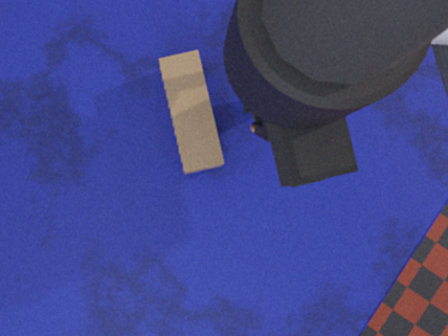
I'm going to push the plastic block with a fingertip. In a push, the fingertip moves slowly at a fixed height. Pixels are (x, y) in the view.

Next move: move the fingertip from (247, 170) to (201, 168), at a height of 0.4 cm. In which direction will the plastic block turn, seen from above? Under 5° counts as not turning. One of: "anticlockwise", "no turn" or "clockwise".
clockwise
